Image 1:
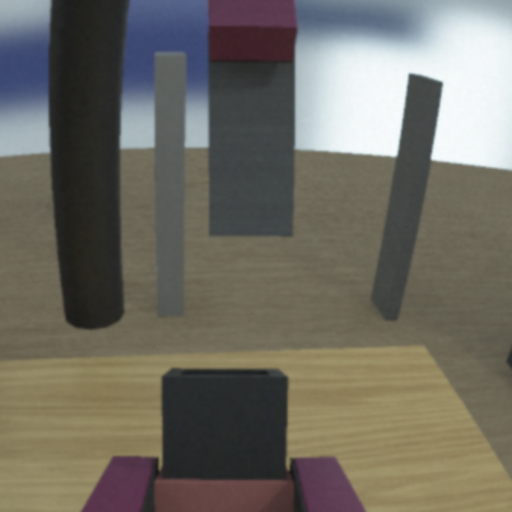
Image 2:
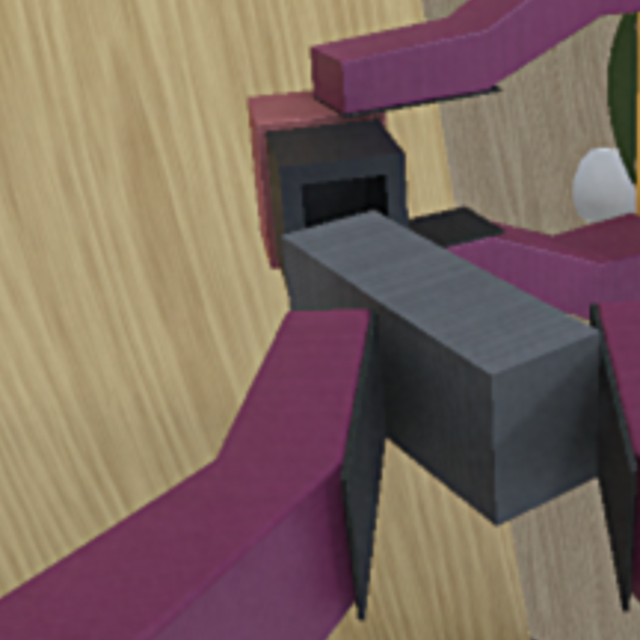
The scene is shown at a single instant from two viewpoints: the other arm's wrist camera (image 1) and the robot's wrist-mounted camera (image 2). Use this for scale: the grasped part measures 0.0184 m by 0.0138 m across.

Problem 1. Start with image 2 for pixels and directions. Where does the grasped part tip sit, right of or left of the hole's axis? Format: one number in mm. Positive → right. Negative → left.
-5.1

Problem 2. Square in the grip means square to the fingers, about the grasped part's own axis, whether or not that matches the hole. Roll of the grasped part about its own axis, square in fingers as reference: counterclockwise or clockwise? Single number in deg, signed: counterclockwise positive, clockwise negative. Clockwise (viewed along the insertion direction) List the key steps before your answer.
Across its tip, its midline runs from (288, 300) to (378, 273)
Square in the fingers, that would run from (288, 300) to (378, 273)
So it's rolled about 0°
Answer: 0

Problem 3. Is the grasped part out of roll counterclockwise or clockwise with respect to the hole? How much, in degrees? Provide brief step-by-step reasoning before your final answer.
Across its tip, its midline runs from (288, 300) to (378, 273)
Matched to the hole, that would run from (288, 300) to (378, 273)
So it's rolled about 0°
Answer: 0°

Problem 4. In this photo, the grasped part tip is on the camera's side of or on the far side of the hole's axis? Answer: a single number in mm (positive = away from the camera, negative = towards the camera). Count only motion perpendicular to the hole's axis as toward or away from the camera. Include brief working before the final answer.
Image 2: tip at (334, 286), hole at (347, 233)
Image 1: tip at (249, 231), hole at (224, 372)
Let g be the gap along the axis, d the offset away from image 2's camera, and s the offset to the right in image 2
s ≈ -5.1 mm
In image 2 it looks 5.6 mm out along the axis: 0.4 g + 0.92 d + 0.03 s = 5.6
In image 1 it looks 32.5 mm out along the axis: 1.0 g - 0.03 d - 0.08 s = 32.5
Solving: g = 31.9 mm, d = -7.6 mm
Answer: -7.6

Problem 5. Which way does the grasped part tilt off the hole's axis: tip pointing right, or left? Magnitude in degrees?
left, 18°

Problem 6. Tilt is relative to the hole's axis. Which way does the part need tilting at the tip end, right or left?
Right
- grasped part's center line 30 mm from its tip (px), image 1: (250, 101)
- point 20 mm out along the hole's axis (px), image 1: (225, 279)
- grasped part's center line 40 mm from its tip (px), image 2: (519, 412)
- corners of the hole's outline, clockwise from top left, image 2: (300, 184), (386, 174), (392, 278), (310, 290)
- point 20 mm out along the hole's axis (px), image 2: (372, 281)
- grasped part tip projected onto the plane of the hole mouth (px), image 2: (301, 206)
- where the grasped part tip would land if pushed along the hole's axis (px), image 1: (249, 369)
